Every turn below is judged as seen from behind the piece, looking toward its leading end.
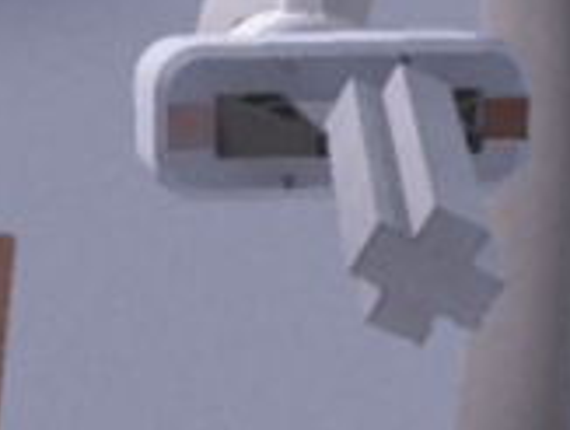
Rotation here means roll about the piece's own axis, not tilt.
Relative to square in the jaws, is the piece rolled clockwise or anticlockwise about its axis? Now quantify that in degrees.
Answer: 25.7 deg anticlockwise
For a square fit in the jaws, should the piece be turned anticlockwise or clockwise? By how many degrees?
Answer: 25.7 deg clockwise
